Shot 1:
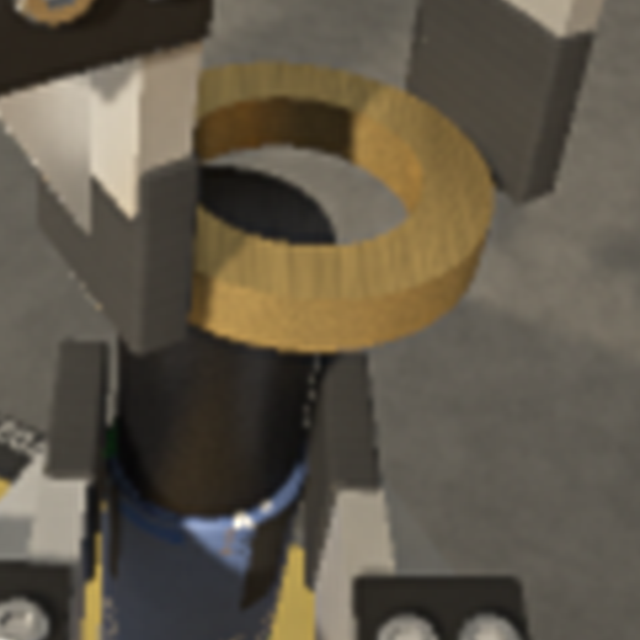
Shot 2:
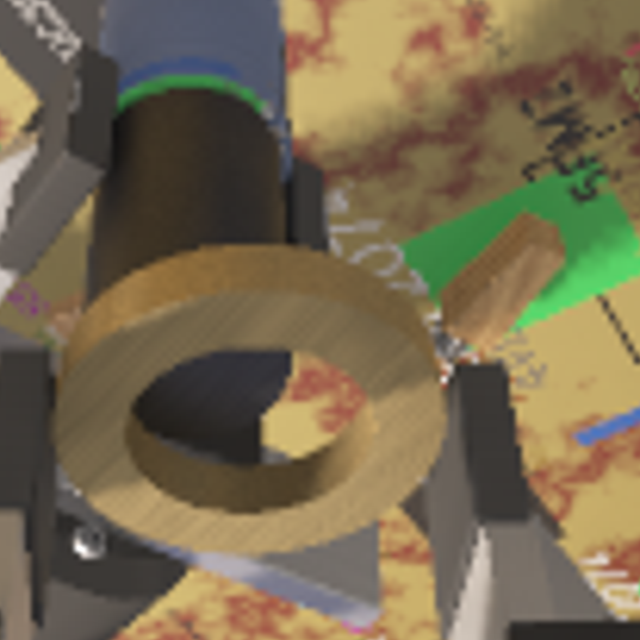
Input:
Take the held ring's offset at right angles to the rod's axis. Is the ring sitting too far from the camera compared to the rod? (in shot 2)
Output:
Yes

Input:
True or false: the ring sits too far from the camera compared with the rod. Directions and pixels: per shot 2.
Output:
True

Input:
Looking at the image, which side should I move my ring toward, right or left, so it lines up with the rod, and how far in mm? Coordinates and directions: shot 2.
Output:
Left, 6.7 mm
